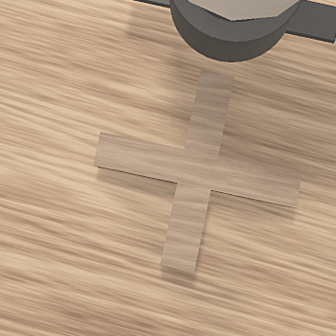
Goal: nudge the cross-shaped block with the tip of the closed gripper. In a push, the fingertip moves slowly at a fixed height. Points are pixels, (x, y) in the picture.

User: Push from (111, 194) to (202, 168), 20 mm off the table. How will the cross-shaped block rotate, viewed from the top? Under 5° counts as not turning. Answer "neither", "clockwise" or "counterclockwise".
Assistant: neither
